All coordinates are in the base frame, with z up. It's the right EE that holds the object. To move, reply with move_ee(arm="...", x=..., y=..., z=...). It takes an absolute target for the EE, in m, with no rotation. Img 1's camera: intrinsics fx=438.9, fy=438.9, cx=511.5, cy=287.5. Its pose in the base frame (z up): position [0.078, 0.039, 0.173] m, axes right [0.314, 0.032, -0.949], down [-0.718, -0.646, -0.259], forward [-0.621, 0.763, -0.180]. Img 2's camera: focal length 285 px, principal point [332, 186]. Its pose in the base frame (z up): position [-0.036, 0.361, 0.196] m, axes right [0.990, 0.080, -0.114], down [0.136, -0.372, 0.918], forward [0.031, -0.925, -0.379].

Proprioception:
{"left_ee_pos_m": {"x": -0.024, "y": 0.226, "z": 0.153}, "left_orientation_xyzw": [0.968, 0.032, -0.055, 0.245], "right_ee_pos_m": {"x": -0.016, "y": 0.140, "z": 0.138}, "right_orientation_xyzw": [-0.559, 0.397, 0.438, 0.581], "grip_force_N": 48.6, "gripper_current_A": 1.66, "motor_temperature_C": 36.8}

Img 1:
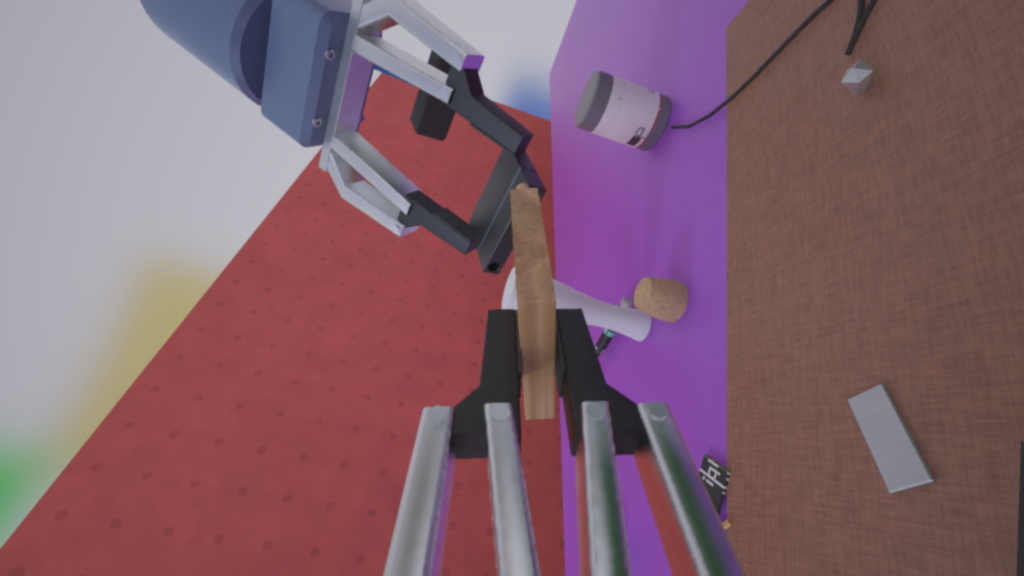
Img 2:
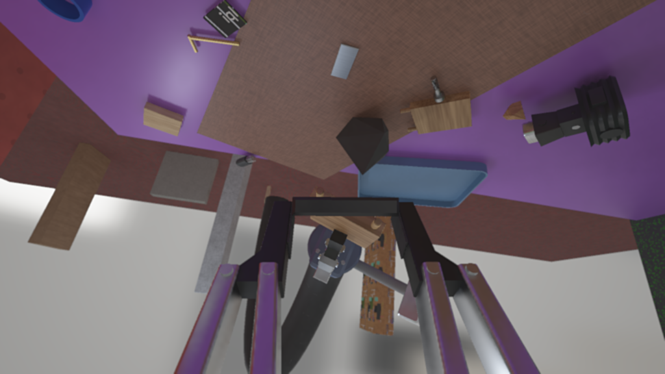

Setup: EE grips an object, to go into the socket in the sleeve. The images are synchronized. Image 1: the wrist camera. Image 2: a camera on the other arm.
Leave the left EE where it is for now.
move_ee(arm="left", x=-0.024, y=0.226, z=0.153)
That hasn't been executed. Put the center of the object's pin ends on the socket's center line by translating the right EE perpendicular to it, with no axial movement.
move_ee(arm="right", x=-0.021, y=0.139, z=0.140)
